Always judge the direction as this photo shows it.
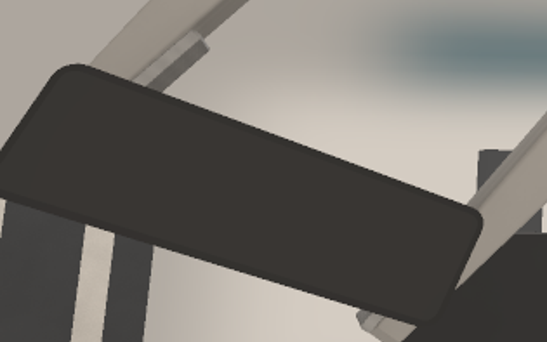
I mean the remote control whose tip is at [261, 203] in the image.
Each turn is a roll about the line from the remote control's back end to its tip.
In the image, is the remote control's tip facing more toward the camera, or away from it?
Toward
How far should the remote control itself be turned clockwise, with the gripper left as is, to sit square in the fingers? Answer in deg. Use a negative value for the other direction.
16.6
